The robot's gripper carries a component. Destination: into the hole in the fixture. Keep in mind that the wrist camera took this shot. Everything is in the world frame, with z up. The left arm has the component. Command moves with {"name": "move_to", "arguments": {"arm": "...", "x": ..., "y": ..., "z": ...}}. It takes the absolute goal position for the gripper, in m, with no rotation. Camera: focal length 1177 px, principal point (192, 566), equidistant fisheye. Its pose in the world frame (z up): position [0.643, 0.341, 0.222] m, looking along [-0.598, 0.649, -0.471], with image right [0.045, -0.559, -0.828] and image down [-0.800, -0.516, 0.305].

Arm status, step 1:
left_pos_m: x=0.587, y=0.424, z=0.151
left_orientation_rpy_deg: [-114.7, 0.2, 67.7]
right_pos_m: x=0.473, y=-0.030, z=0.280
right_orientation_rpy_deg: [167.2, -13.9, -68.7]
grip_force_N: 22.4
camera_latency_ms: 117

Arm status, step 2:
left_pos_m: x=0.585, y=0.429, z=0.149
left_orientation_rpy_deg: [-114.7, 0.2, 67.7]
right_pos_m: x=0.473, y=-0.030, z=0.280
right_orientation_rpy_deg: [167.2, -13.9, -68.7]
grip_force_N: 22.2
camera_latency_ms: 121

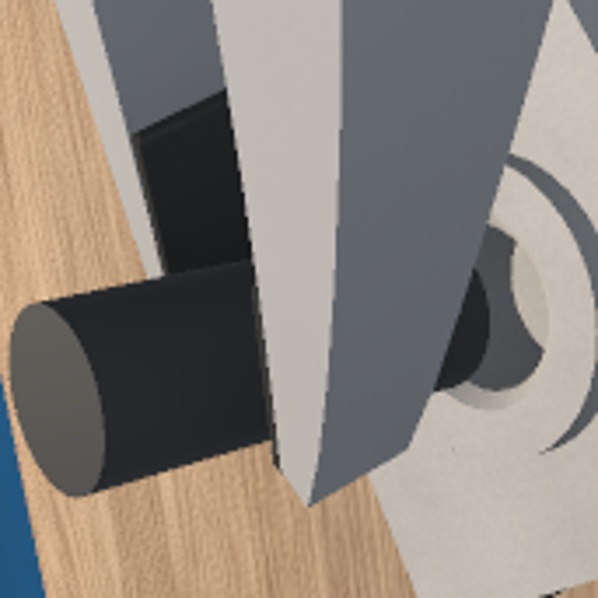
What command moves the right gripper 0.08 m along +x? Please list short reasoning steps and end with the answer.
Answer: Now at x=0.473, y=-0.030, z=0.280
Move by x=0.080, y=0.000, z=0.000
x: 0.473 + 0.080 = 0.553
y: -0.030 + 0.000 = -0.030
z: 0.280 + 0.000 = 0.280
Answer: {"name": "move_to", "arguments": {"arm": "right", "x": 0.553, "y": -0.030, "z": 0.280}}
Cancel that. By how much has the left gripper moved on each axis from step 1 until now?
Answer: x=-0.002, y=0.005, z=-0.002
